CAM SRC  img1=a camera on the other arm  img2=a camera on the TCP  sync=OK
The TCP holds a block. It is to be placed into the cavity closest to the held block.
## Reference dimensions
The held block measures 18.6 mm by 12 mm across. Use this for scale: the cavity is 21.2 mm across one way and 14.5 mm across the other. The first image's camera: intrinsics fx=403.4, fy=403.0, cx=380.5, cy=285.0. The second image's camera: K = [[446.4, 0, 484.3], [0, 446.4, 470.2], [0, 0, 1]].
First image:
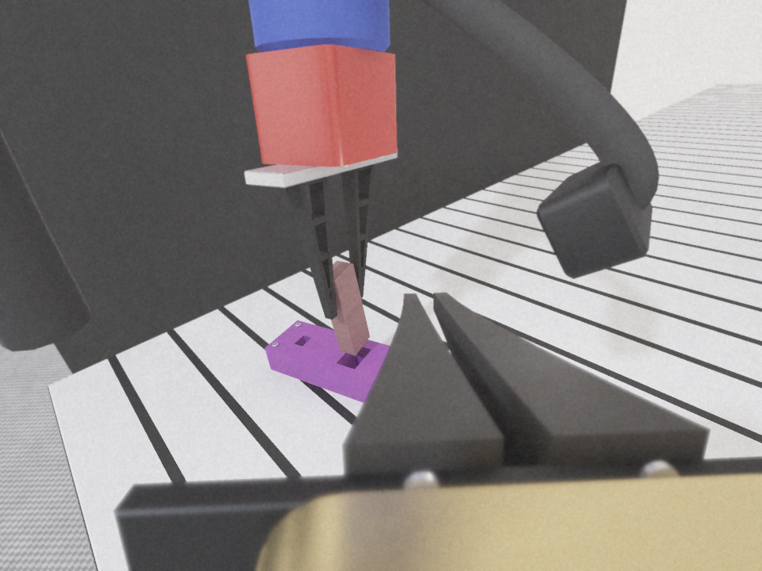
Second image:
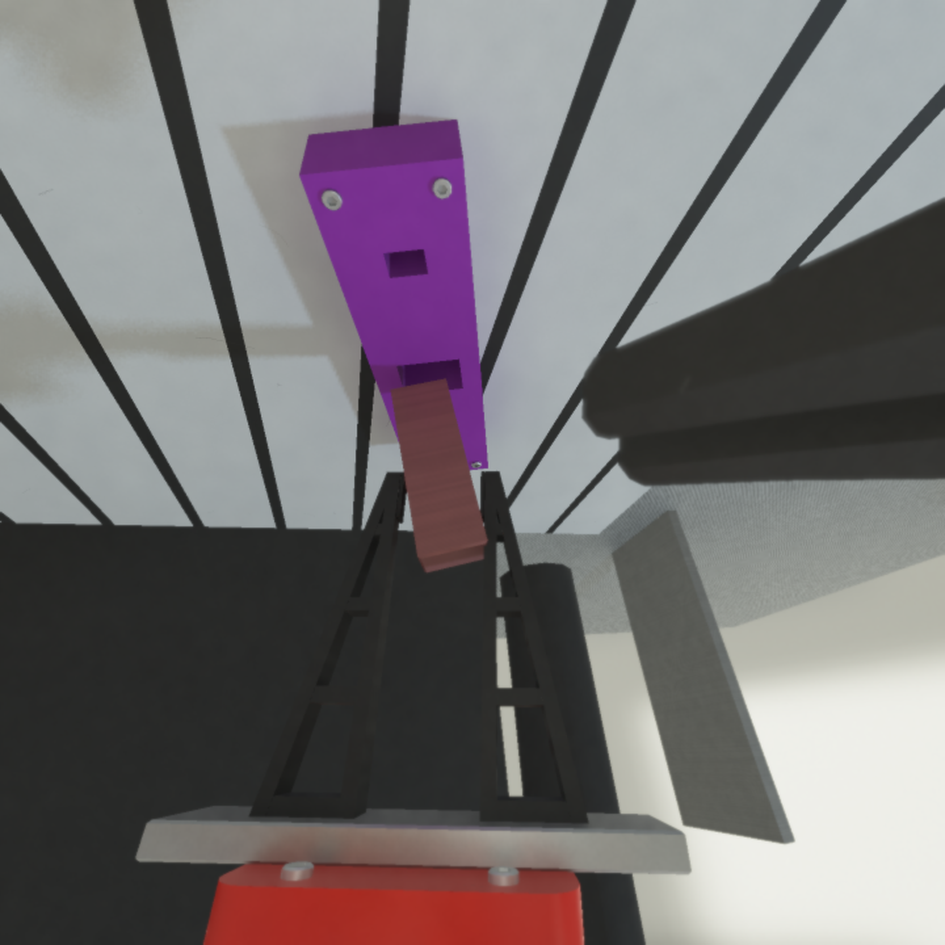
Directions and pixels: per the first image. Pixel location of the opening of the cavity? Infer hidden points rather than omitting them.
x=354, y=356
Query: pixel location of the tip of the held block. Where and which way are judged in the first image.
x=355, y=344
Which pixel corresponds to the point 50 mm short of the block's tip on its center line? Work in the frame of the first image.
x=339, y=284
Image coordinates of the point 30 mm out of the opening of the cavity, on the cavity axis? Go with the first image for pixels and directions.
x=348, y=319
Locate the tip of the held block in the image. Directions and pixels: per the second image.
x=420, y=394
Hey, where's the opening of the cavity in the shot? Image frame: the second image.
x=431, y=377
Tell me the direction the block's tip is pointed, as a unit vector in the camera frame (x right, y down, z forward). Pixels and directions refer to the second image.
[-0.23, -0.82, 0.52]
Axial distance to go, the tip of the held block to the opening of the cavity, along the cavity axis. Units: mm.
7.1 mm
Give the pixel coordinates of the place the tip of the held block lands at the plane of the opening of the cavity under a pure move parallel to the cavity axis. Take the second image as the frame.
x=420, y=379
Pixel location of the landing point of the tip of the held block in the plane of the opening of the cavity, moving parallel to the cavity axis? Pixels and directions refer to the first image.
x=356, y=352
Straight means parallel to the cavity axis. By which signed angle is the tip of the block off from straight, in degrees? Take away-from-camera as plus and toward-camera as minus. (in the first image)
+6°
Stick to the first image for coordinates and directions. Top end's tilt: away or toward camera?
toward
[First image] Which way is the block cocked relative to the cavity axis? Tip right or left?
right
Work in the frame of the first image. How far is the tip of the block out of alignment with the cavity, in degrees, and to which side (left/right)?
5 degrees, right
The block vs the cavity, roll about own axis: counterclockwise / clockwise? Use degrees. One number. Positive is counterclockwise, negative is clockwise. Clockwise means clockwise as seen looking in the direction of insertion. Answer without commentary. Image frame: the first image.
-1
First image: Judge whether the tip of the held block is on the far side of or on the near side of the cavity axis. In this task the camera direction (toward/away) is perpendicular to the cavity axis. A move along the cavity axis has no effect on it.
far side
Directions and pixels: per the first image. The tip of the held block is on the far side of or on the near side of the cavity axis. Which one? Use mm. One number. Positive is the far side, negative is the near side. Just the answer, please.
3.2
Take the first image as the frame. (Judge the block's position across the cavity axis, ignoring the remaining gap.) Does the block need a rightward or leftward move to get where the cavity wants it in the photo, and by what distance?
Leftward, 2.2 mm
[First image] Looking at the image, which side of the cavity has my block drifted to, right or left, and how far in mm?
Right, 2.2 mm
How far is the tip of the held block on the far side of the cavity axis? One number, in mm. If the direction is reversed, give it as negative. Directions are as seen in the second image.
0.7
